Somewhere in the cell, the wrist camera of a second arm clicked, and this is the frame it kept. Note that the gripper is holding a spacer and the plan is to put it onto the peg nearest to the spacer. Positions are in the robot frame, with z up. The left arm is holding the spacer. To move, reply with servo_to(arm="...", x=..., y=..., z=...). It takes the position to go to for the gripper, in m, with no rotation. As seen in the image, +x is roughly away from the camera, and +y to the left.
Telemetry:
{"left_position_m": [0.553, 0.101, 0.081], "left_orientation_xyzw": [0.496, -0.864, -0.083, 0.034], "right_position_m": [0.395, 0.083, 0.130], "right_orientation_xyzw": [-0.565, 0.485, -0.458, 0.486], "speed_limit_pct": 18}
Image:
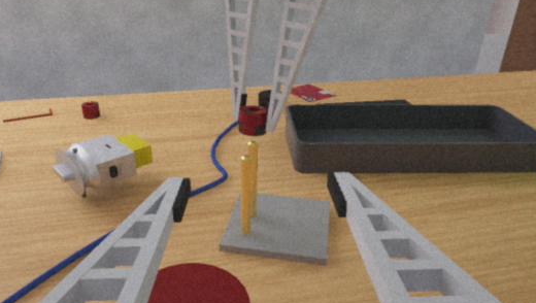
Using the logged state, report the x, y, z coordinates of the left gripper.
[0.553, 0.101, 0.081]
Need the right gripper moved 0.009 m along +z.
servo_to(arm="right", x=0.395, y=0.083, z=0.139)
